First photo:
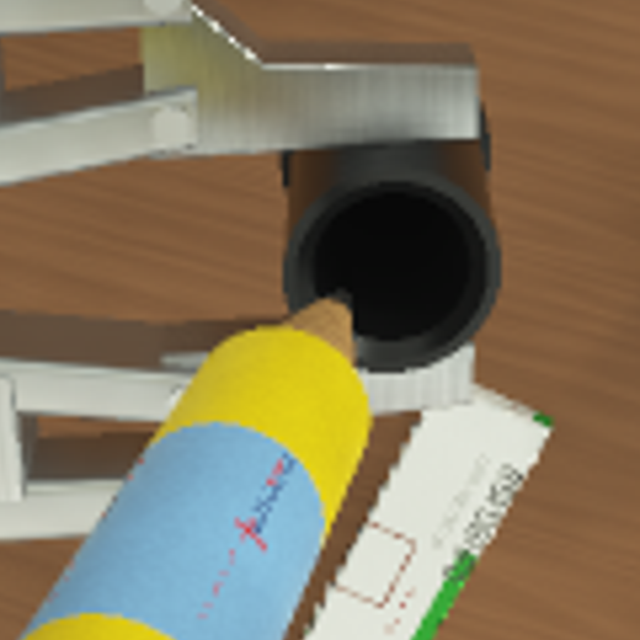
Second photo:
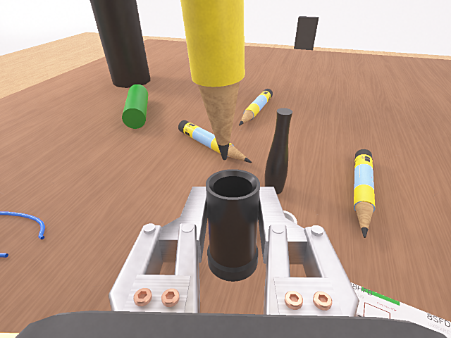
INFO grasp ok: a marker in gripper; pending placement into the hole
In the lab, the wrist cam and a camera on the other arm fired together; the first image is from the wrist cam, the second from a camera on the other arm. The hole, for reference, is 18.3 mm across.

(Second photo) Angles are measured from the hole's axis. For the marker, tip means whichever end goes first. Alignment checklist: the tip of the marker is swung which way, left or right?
right
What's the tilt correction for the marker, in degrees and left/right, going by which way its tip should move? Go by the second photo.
3° left
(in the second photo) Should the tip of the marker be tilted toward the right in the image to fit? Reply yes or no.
no
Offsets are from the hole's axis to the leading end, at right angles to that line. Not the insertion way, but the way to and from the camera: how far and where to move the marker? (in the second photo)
5.4 mm farther from the camera
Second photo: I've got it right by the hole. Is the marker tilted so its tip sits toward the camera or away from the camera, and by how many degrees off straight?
Tip away from the camera, 10°
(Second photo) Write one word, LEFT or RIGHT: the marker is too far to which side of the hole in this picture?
LEFT
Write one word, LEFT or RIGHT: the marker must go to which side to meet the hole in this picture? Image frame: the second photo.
RIGHT
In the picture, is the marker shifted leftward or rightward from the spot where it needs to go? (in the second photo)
It's shifted leftward.
